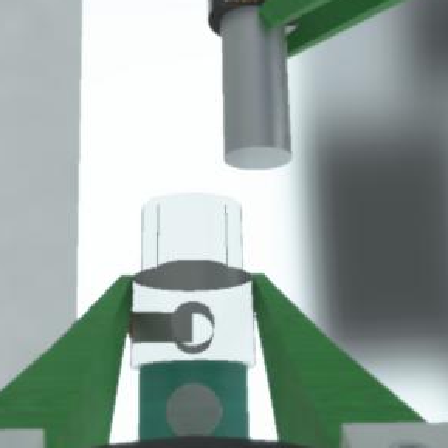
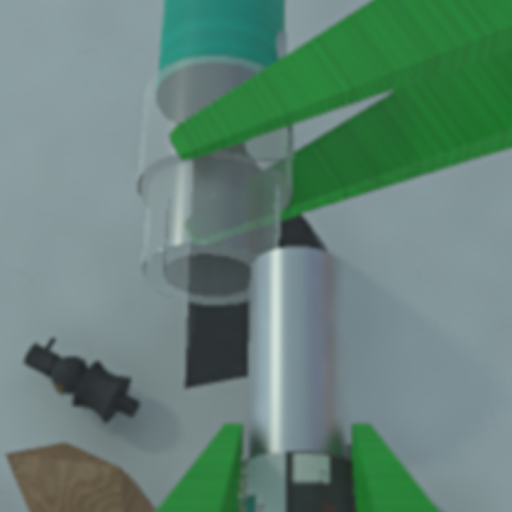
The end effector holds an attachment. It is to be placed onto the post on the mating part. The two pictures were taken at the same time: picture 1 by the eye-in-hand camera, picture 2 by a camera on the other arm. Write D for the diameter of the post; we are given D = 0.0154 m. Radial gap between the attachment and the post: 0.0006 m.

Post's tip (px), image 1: (257, 159)
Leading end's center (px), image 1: (191, 207)
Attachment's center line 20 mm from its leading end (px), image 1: (192, 289)
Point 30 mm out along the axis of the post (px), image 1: (262, 291)
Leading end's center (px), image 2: (209, 275)
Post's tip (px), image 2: (297, 269)
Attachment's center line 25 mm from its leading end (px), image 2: (216, 157)
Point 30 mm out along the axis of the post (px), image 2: (297, 119)
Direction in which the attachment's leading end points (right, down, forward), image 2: [-0.02, 0.89, -0.45]
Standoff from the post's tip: 6.5 mm
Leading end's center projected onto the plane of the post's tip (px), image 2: (208, 308)
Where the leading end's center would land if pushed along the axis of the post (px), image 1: (191, 182)
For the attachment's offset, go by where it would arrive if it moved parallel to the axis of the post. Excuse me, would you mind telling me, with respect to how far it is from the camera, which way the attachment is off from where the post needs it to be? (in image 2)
Too far from the camera
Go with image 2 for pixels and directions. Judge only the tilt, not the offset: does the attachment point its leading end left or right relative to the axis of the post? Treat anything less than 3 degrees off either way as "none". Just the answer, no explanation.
none
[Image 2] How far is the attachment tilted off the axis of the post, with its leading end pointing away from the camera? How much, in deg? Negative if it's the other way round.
0.3
